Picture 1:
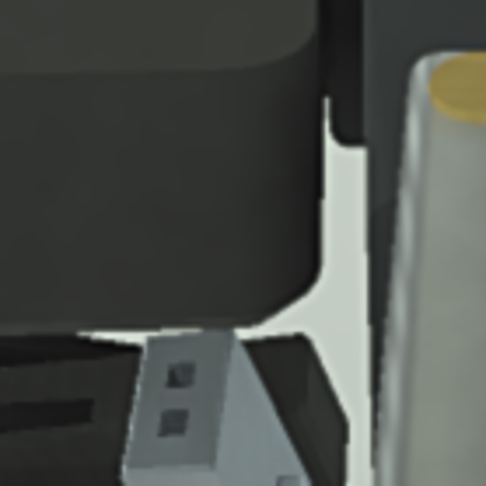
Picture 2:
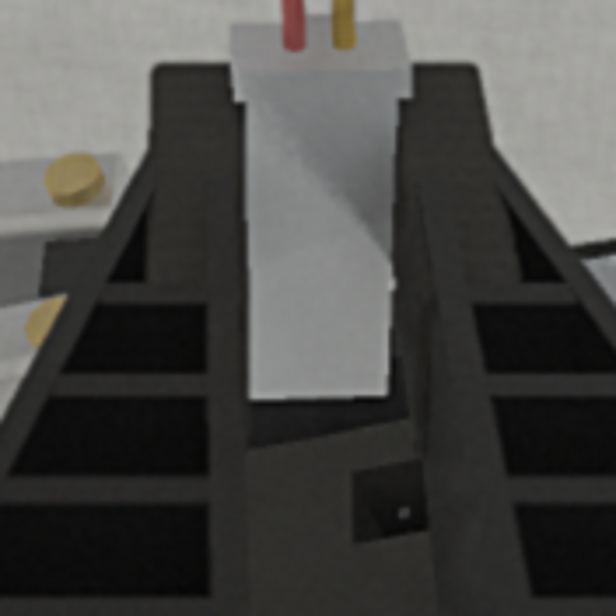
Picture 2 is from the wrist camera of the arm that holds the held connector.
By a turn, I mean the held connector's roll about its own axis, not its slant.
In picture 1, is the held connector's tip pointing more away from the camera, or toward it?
Toward
